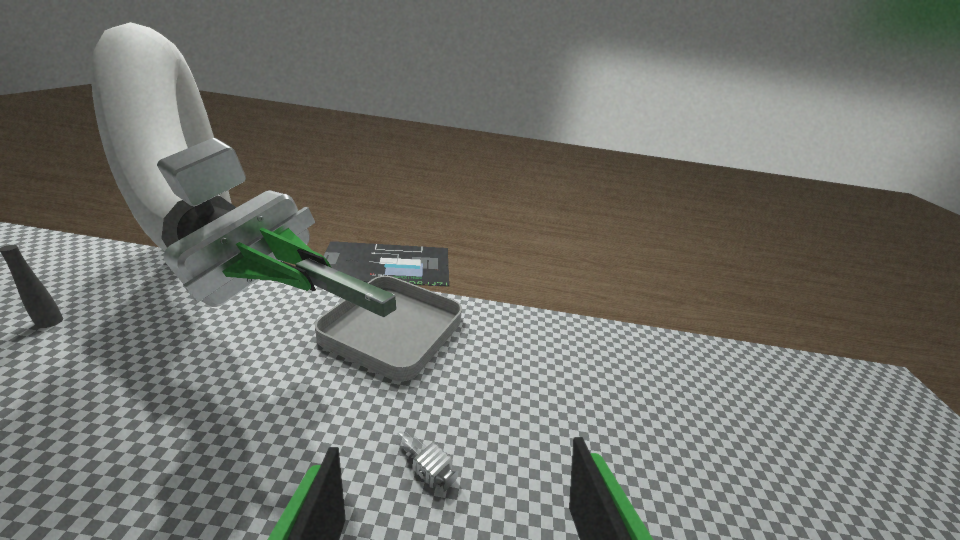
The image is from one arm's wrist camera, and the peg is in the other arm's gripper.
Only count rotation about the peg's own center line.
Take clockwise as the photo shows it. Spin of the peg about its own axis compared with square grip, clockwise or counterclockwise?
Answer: clockwise
